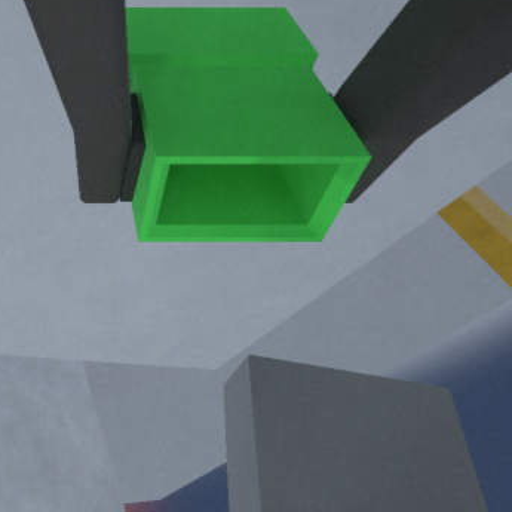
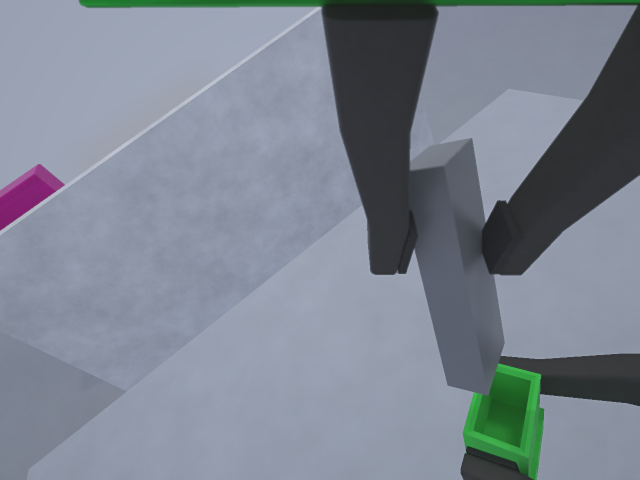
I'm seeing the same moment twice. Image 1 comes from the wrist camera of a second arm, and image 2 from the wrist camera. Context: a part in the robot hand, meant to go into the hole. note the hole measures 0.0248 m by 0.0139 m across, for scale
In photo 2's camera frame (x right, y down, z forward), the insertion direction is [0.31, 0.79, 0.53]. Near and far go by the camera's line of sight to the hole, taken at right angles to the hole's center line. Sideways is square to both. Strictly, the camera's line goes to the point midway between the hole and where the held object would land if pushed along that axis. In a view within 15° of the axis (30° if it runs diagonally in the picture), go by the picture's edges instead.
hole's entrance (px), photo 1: (245, 202)
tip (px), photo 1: (326, 385)
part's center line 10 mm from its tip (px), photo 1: (342, 476)
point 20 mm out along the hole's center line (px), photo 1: (291, 322)
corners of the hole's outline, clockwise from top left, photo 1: (171, 170), (345, 170), (310, 231), (156, 231)
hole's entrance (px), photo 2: (502, 402)
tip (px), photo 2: (477, 363)
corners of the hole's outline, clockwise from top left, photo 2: (488, 367), (531, 378), (519, 445), (472, 428)
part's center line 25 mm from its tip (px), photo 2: (463, 296)
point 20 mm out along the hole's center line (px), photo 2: (500, 368)
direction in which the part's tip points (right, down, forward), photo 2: [0.31, 0.89, 0.35]
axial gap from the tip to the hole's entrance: 25.3 mm
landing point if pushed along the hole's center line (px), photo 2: (482, 408)
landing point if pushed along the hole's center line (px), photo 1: (262, 226)
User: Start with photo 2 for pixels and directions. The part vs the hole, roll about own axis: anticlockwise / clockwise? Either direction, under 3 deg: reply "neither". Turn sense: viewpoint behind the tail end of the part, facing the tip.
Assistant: neither
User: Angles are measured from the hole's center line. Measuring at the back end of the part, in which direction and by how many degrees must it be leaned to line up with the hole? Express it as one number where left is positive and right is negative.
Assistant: -4°
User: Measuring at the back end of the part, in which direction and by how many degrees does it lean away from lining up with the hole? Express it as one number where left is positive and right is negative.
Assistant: +4°
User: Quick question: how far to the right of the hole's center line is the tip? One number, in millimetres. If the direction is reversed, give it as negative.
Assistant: -6.6
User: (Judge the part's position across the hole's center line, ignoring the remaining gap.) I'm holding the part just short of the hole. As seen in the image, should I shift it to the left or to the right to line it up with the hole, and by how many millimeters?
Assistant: To the right, 6.6 mm
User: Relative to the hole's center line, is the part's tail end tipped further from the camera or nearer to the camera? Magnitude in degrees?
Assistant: further, 11 deg
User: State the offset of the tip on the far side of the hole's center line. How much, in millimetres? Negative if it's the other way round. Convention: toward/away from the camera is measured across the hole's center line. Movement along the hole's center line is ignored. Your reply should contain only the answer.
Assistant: -2.7
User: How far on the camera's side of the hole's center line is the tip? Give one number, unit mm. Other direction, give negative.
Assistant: 2.7
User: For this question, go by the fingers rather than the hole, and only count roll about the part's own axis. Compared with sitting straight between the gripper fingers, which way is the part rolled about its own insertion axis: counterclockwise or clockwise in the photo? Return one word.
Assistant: clockwise
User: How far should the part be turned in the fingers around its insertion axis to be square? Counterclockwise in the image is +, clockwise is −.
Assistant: 35°
